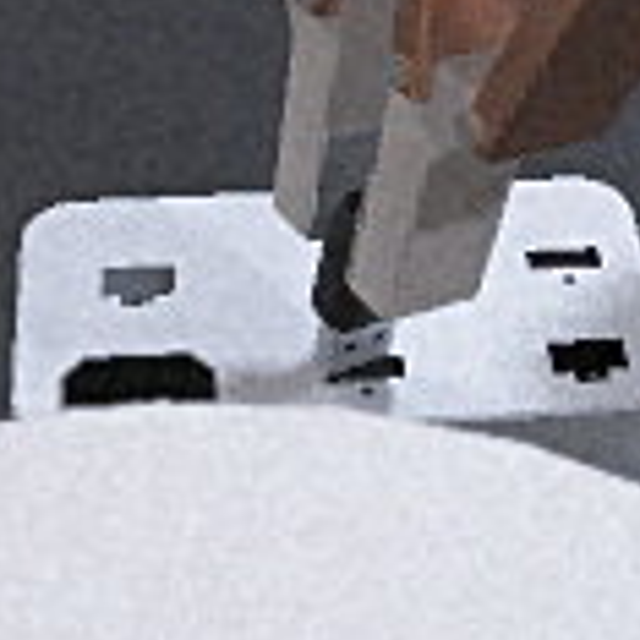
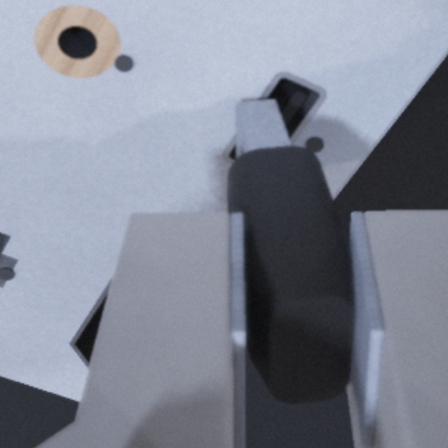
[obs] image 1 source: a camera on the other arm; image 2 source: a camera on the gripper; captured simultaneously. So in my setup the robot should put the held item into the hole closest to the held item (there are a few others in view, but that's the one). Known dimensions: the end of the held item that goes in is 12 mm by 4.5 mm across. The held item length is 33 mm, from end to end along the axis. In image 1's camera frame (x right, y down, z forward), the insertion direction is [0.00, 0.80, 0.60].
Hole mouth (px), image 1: (364, 369)
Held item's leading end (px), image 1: (350, 356)
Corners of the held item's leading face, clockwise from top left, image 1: (310, 358), (374, 334), (390, 354), (326, 378)
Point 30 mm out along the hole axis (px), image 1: (367, 221)
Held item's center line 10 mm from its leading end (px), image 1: (360, 312)
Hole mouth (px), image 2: (273, 125)
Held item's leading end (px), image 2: (255, 146)
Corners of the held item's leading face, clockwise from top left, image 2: (235, 101), (276, 97), (275, 189), (236, 192)
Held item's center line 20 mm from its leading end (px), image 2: (286, 258)
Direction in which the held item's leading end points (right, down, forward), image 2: [-0.12, -0.63, 0.76]
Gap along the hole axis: 1.9 mm
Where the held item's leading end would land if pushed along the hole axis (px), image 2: (255, 136)
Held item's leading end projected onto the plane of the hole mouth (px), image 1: (350, 365)
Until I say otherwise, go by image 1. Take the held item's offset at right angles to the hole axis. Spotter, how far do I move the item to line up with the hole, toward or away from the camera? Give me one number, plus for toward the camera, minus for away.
+0.8 mm
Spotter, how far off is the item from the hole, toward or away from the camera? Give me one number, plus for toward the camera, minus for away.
-0.8 mm
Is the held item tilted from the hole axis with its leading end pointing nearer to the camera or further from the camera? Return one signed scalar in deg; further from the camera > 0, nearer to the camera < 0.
3
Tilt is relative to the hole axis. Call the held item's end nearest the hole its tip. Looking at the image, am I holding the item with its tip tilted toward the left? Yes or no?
Yes
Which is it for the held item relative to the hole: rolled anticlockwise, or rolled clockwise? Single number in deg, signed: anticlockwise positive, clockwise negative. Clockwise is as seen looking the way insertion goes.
28
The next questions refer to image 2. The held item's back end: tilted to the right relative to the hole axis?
Yes
